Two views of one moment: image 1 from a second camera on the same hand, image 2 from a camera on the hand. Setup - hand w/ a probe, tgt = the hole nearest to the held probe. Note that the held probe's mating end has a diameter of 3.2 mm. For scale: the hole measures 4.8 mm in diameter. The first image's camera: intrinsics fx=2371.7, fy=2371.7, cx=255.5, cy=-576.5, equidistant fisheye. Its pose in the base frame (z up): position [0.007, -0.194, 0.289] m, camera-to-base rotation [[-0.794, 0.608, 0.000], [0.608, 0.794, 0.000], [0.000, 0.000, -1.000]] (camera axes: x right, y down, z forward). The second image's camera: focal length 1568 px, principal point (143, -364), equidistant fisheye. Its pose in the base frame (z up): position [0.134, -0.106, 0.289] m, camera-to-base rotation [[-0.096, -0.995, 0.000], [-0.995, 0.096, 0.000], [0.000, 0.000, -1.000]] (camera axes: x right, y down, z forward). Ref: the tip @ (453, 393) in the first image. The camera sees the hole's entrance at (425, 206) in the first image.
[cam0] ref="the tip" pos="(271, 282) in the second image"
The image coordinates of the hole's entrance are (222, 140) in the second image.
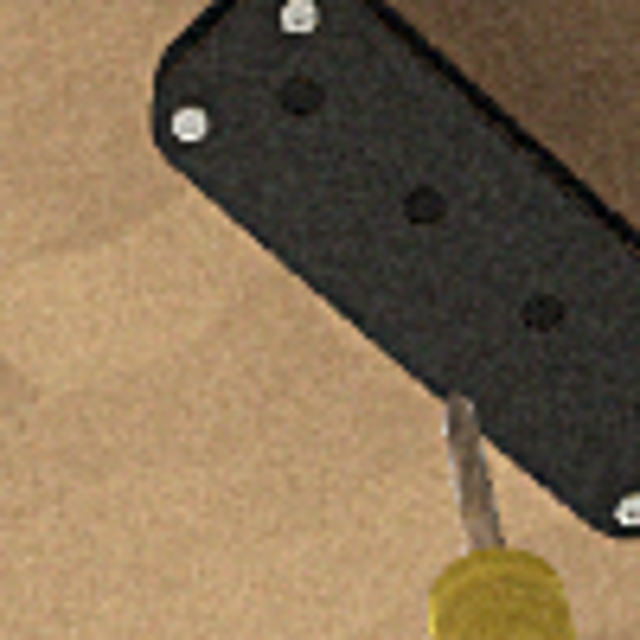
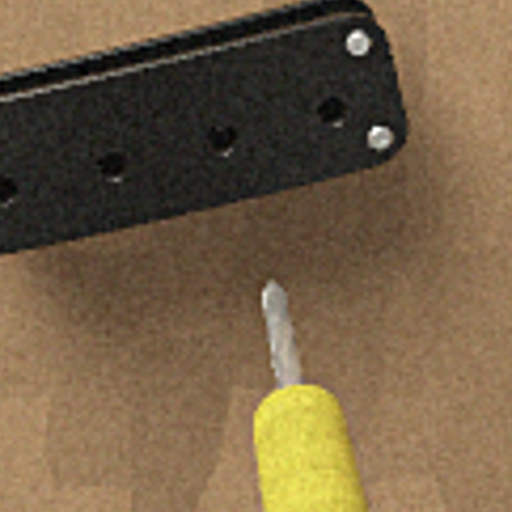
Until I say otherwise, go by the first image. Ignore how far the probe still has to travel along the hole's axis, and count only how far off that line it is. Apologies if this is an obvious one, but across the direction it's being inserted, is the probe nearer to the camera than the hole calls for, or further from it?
nearer
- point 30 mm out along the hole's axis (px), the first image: (445, 299)
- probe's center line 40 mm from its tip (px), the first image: (495, 600)
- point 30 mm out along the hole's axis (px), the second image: (231, 200)
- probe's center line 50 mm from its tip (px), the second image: (306, 463)
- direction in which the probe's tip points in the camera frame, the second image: [0.00, 0.00, 1.00]
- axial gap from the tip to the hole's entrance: 62.1 mm
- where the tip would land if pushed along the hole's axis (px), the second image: (243, 141)
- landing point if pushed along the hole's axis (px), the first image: (410, 181)

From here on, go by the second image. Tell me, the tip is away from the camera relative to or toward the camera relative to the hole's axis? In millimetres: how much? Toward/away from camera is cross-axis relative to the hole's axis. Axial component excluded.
away, 0.8 mm
